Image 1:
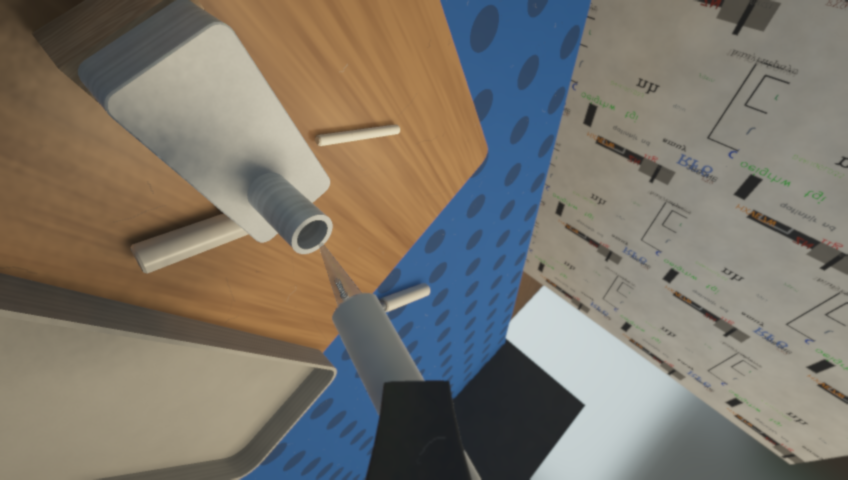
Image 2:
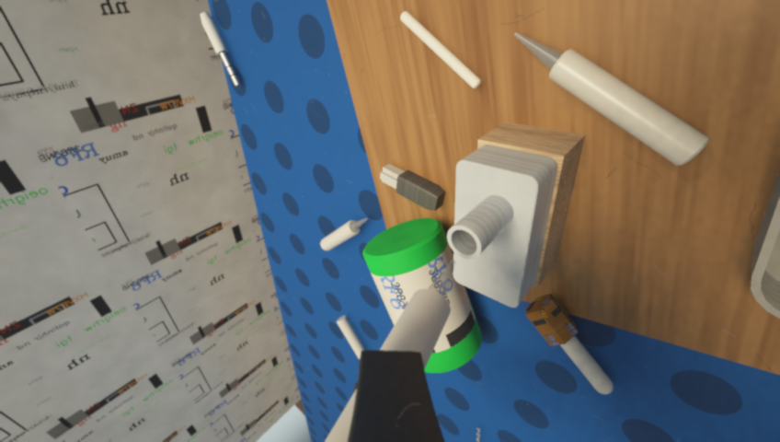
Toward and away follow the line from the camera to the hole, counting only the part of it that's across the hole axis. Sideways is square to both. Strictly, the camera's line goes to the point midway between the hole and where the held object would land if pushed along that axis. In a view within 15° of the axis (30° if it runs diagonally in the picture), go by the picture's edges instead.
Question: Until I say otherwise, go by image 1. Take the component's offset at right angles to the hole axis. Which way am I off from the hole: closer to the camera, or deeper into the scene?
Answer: Closer to the camera.

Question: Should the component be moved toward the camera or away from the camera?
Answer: away from the camera

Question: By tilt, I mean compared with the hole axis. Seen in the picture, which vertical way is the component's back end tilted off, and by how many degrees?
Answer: Down, 14.4°
